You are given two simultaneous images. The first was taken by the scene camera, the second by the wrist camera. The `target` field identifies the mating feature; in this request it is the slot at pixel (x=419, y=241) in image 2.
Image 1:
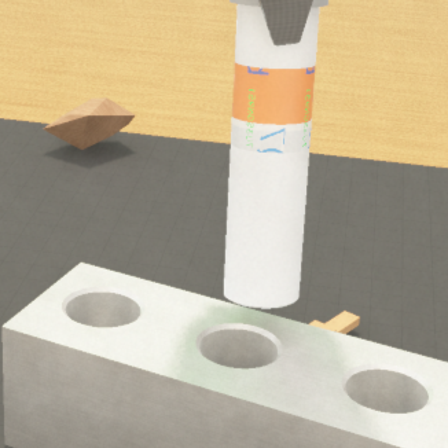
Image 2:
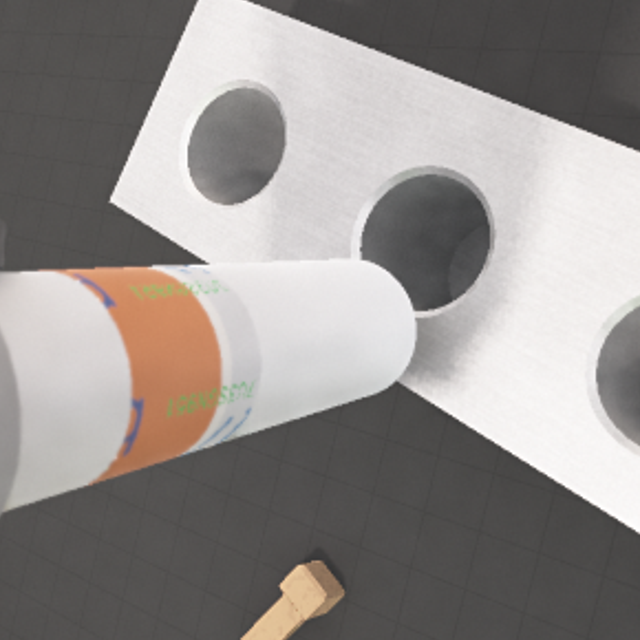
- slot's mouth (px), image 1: (238, 345)
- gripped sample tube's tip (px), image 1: (260, 296)
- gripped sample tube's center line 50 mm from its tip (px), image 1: (269, 159)
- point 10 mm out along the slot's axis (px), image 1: (241, 320)
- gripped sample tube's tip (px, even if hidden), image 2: (353, 328)
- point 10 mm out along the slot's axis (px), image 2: (398, 232)
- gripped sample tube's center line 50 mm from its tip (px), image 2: (203, 354)
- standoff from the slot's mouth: 10 mm
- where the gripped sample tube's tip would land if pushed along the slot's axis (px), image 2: (375, 332)
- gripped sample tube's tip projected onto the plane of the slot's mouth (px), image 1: (258, 319)
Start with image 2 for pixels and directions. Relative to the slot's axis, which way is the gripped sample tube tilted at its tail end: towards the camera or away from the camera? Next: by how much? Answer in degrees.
towards, 4°
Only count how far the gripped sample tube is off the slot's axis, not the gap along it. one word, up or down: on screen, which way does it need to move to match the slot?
up
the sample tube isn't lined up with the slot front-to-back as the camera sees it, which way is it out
back, away from the camera
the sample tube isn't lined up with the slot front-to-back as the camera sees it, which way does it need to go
forward, toward the camera
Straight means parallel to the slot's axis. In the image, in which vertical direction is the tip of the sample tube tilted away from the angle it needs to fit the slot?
Up
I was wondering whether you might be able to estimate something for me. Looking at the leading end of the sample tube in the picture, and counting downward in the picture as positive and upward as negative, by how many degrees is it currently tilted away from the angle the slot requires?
-9°
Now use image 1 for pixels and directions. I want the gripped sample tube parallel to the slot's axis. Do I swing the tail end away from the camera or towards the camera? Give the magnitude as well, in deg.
towards, 9°
